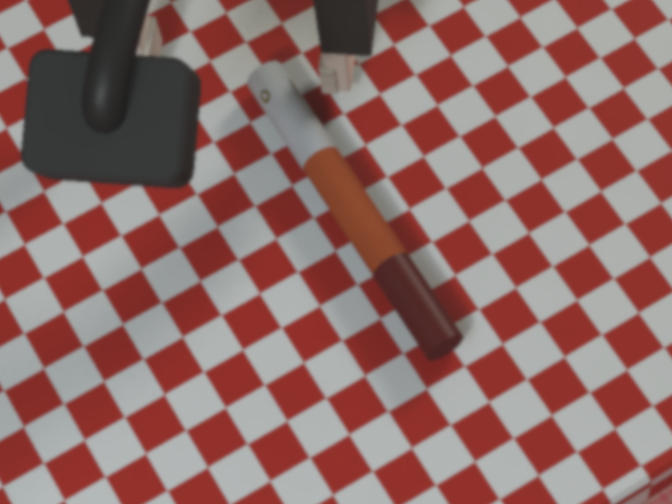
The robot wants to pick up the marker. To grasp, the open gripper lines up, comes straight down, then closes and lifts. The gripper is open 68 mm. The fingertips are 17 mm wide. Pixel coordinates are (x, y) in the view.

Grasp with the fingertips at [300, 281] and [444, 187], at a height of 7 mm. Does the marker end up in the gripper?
Yes
